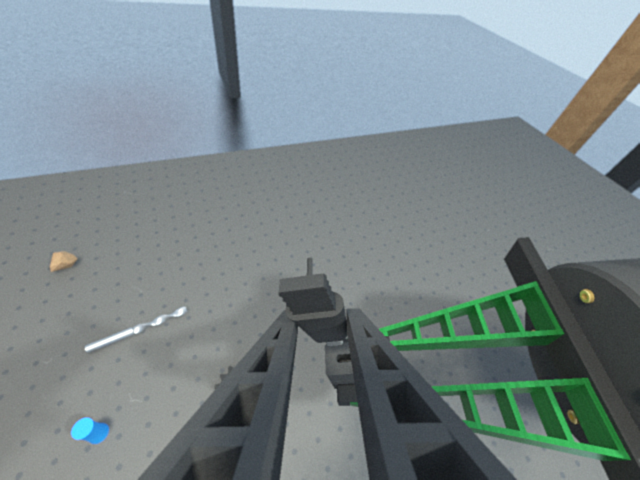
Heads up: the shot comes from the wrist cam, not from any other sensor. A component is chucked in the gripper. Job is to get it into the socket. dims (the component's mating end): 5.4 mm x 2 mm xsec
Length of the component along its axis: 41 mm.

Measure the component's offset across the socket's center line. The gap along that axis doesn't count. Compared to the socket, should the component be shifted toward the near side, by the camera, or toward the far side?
Toward the near side, 2 mm.

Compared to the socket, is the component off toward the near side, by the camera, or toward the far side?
Toward the far side, 2 mm.

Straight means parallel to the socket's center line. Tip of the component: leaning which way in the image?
Right

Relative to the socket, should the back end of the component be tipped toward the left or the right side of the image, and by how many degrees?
Toward the right side, 4 degrees

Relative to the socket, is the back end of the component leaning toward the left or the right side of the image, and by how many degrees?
Toward the left side, 4 degrees

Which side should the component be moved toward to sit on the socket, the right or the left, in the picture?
right

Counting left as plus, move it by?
-1 mm

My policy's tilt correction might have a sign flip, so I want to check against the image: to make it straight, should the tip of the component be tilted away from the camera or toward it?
The tip should be tilted away from the camera.

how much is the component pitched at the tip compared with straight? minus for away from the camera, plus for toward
+2°

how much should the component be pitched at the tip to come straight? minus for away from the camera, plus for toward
-2°
